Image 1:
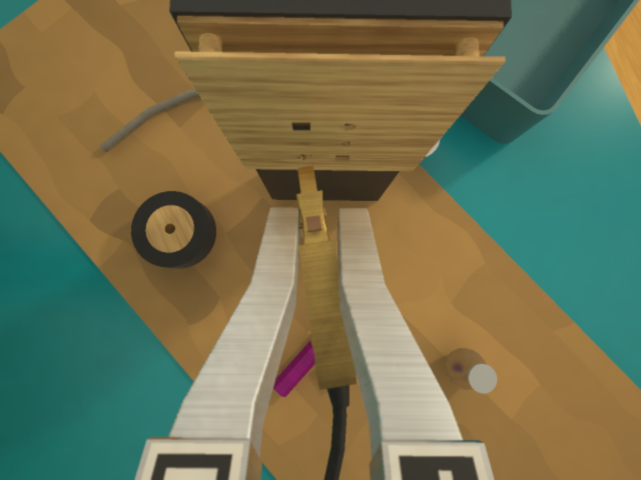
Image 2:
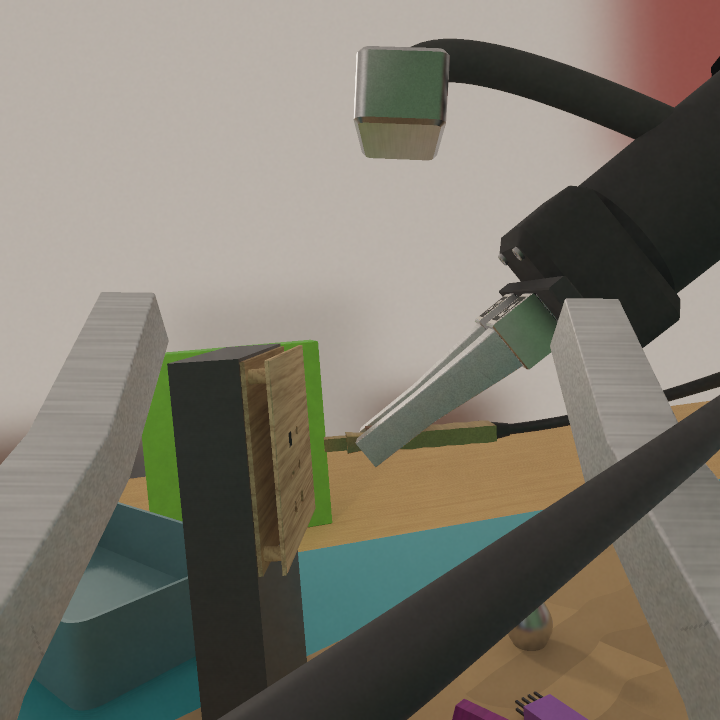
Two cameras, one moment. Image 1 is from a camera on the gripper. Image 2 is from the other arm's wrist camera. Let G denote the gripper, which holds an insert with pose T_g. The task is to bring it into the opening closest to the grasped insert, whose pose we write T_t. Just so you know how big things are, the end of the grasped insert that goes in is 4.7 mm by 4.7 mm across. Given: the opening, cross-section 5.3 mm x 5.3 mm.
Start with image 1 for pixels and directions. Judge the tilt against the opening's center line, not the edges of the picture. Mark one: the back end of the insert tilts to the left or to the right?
right
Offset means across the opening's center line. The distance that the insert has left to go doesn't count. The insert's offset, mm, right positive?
1.5 mm
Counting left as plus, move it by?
1.5 mm
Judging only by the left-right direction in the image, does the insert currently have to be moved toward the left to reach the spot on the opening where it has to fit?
Yes
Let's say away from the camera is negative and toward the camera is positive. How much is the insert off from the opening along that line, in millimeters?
-3.0 mm
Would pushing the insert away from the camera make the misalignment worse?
Yes
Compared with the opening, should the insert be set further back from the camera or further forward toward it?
Further forward
